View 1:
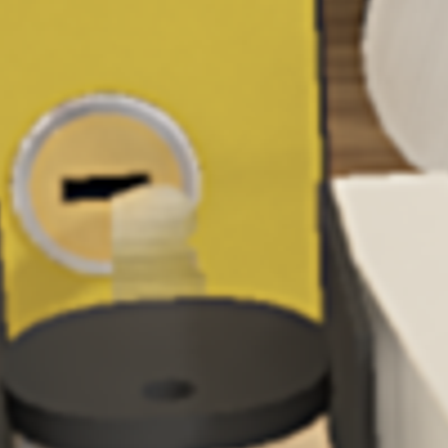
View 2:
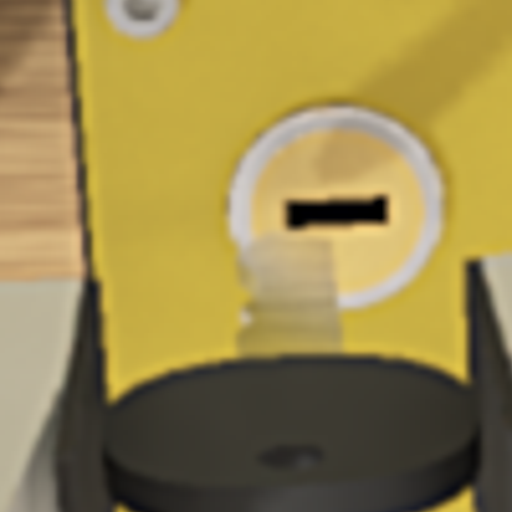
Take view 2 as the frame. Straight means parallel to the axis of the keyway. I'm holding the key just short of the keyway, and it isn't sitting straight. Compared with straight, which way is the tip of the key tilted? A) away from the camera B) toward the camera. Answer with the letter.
A
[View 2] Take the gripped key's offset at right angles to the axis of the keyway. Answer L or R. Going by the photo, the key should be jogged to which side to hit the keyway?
R
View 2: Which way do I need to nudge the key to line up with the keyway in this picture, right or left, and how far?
Right, 4.6 mm
